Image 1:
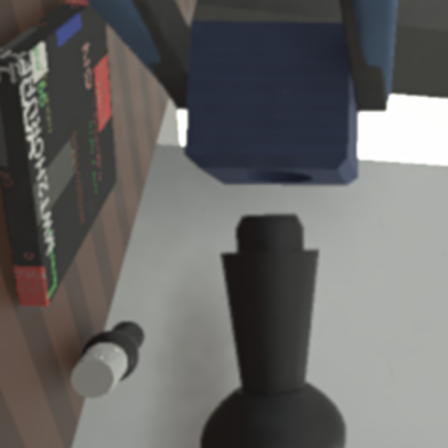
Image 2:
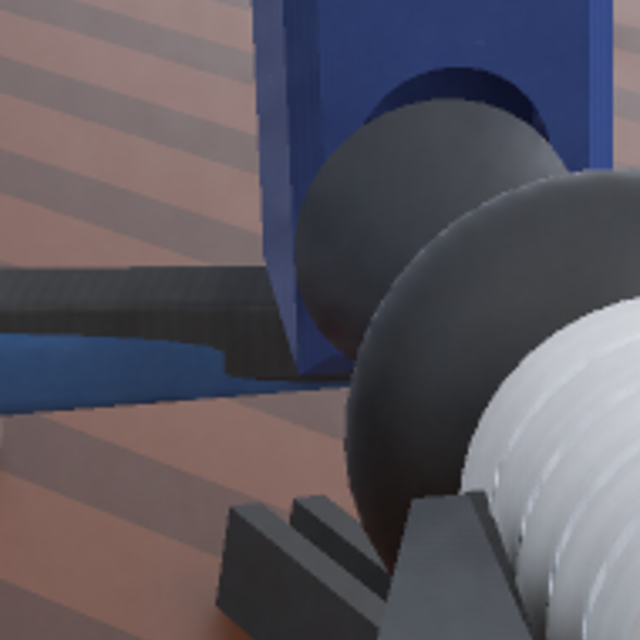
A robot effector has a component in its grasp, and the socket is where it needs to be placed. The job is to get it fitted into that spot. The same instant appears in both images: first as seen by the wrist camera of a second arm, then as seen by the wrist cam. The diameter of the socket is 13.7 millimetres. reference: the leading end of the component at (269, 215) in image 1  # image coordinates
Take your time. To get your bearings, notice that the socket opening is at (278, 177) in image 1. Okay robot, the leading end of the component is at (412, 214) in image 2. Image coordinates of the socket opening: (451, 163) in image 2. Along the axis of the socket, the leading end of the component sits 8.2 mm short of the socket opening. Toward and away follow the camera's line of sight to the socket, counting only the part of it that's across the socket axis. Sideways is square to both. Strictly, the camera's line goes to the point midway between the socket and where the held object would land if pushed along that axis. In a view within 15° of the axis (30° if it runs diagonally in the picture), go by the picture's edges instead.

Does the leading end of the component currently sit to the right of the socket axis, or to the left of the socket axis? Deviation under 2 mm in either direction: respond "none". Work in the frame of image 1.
none
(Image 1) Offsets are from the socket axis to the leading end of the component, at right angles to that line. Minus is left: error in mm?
-1.5 mm
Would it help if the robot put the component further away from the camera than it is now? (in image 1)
Yes
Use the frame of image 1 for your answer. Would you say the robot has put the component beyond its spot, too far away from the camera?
No
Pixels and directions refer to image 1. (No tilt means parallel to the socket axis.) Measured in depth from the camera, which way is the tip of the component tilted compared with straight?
Toward the camera
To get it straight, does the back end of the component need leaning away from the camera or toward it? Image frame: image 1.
Toward the camera
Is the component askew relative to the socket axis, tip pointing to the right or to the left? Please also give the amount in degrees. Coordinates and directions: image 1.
Left, 3 degrees
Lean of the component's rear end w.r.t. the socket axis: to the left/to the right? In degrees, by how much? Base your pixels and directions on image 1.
Right, 3 degrees
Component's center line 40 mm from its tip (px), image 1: (274, 422)
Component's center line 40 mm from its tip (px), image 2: (584, 406)
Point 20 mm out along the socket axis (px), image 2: (500, 257)
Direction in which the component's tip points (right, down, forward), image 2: [-0.12, -0.36, 0.92]
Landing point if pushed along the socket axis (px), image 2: (395, 177)
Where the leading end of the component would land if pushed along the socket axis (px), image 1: (271, 173)
